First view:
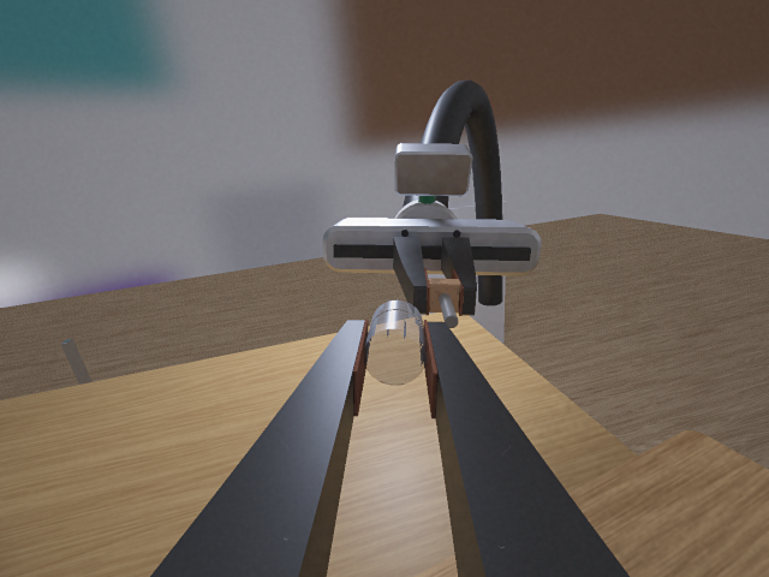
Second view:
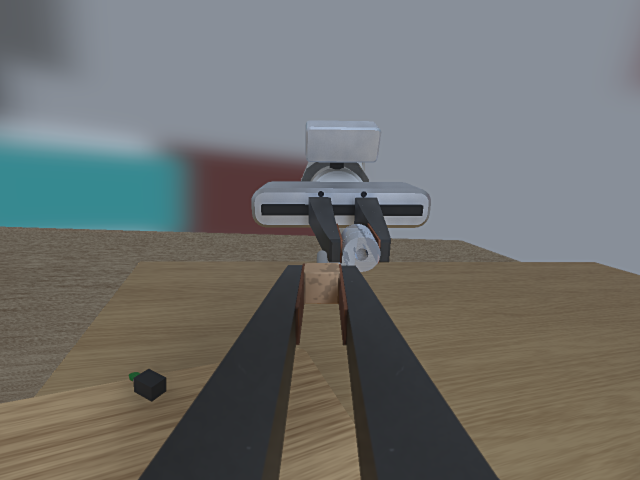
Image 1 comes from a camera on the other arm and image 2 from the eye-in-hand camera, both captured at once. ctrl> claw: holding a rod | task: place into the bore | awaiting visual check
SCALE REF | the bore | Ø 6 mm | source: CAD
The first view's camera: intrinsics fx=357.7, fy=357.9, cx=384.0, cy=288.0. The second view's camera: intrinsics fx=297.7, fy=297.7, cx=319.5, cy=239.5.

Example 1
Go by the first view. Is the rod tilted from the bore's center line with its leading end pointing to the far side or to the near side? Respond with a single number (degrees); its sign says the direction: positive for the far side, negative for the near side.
0
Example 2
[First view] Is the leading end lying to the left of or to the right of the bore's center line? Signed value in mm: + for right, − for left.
18
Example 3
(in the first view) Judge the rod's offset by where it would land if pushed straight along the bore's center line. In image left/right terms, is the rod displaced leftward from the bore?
No
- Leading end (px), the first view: (451,322)
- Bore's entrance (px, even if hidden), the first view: (397,324)
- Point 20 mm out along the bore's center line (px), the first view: (398,304)
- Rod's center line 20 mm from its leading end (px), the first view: (445,302)
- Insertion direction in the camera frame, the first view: [-0.06, 0.29, -0.95]
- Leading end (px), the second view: (322,255)
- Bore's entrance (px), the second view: (361,254)
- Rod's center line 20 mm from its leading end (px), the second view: (321,273)
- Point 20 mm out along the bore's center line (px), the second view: (367,272)
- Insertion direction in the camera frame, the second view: [0.01, -0.30, 0.95]
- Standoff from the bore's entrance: 2 mm
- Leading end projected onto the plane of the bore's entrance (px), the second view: (322,253)
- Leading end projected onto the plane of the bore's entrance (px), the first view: (452,324)
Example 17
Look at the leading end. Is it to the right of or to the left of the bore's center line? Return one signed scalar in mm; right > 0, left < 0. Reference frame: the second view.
-18
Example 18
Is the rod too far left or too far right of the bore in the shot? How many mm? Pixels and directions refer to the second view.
Left, 18 mm
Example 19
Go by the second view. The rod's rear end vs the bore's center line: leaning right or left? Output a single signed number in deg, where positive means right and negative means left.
0
